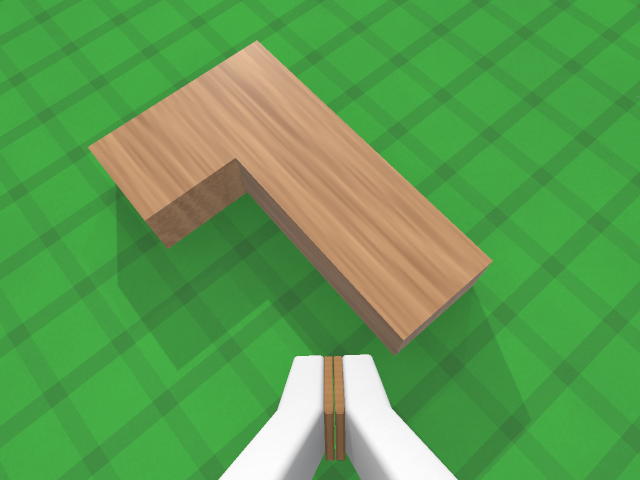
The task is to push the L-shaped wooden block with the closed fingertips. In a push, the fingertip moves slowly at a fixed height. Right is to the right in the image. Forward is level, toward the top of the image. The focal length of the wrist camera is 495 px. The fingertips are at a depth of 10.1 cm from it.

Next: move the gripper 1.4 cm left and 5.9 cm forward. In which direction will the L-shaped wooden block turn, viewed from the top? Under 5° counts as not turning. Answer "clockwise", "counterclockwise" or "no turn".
counterclockwise

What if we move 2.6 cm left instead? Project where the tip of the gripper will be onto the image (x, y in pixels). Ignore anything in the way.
[205, 378]
